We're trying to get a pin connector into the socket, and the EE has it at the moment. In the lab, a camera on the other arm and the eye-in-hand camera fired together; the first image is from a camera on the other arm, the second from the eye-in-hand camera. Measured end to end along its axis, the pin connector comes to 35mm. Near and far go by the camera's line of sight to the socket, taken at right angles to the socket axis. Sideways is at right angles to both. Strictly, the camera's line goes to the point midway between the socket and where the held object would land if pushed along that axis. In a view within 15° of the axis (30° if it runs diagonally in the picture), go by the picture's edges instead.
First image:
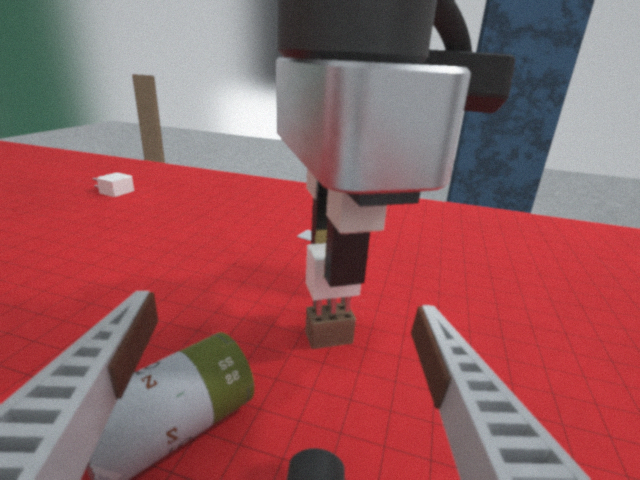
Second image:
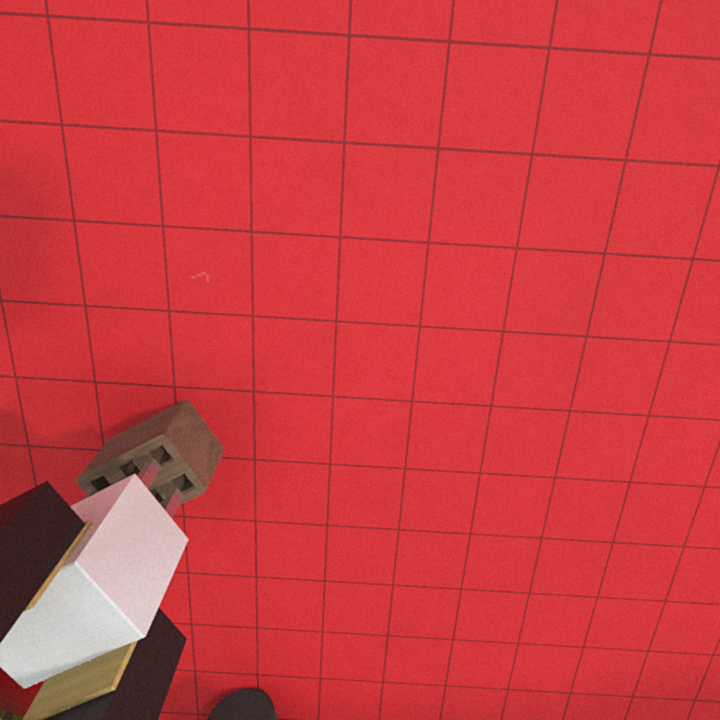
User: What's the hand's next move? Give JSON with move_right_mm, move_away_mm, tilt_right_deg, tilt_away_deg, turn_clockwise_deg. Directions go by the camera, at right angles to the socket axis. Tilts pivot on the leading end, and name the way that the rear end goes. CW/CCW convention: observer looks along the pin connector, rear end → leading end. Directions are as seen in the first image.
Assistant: {"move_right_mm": 0.2, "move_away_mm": 0.1, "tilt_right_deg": 0, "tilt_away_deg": 0, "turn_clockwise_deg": 0}
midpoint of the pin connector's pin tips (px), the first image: (330, 307)
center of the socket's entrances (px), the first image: (330, 312)
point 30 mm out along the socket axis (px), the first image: (334, 265)
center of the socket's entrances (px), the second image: (141, 485)
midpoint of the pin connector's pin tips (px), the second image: (134, 494)
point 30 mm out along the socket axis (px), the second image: (75, 588)
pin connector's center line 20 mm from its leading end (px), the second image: (92, 560)
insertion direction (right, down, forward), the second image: [0.02, -0.38, 0.93]
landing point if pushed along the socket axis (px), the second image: (140, 485)
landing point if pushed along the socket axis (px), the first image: (330, 312)
